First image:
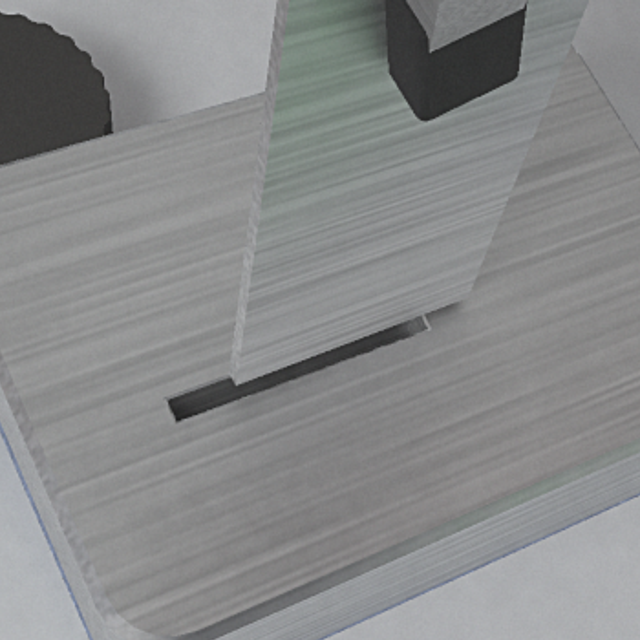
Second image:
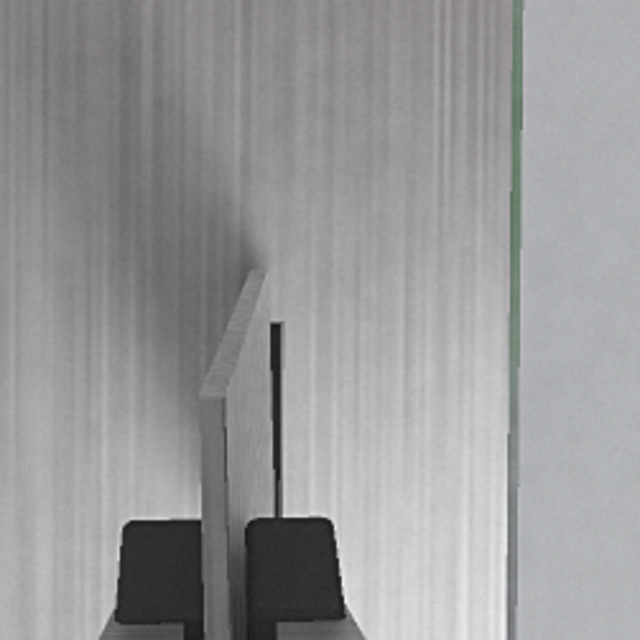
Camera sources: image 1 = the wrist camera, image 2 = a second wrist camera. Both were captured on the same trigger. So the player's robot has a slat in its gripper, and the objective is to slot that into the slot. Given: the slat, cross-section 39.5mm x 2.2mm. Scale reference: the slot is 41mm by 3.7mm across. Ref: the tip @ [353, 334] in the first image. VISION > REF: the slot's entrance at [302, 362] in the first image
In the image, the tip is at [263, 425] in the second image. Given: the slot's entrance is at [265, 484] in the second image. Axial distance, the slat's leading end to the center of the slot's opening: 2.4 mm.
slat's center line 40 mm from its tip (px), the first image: [403, 154]
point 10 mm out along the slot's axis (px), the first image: [310, 330]
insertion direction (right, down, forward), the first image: [-0.21, 0.39, 0.90]
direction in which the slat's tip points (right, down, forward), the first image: [-0.20, 0.47, 0.86]
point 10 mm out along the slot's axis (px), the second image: [268, 508]
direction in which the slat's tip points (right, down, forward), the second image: [0.10, 0.01, 0.99]
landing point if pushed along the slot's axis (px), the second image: [263, 420]
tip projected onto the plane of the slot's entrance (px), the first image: [350, 342]
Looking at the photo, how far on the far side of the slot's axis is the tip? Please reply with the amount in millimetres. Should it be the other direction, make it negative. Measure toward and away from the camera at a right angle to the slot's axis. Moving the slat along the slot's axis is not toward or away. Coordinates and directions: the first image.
5.6
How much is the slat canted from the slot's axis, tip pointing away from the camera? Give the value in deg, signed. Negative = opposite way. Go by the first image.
-5
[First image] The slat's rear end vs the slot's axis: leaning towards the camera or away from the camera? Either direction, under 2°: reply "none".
away
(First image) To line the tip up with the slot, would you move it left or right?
left
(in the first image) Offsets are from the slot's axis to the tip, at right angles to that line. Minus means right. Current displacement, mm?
-6.0 mm
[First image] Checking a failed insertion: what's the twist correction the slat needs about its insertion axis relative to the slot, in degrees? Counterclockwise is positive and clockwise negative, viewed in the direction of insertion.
-2°
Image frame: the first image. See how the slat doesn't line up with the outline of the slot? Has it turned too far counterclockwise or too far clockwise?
counterclockwise
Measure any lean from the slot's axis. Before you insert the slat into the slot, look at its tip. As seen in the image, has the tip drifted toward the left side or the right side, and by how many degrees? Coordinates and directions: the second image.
The right side, 4 degrees
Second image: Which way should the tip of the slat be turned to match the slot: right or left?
Left
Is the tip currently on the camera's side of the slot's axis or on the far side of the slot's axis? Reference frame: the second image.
camera's side
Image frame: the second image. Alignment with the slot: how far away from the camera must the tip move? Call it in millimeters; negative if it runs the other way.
8.2
